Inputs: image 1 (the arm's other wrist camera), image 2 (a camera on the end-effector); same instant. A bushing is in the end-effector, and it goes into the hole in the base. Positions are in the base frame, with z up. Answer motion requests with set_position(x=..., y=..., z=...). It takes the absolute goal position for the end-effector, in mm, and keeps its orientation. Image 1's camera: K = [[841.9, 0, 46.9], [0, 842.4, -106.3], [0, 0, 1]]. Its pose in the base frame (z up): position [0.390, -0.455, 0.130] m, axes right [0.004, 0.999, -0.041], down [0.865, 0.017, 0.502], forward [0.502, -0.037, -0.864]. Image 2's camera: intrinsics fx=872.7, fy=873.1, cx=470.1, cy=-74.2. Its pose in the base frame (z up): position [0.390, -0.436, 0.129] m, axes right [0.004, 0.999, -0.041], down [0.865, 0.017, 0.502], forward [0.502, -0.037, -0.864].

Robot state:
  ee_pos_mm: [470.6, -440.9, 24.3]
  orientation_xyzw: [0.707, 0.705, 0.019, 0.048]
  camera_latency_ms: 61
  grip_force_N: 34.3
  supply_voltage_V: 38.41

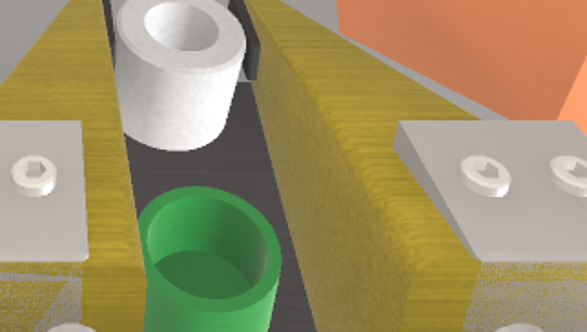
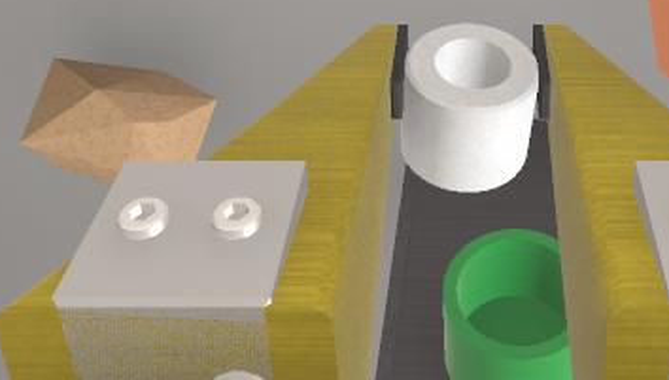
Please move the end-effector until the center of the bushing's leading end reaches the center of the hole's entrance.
set_position(x=499.6, y=-432.2, z=26.9)
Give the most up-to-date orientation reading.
[0.707, 0.705, 0.019, 0.048]
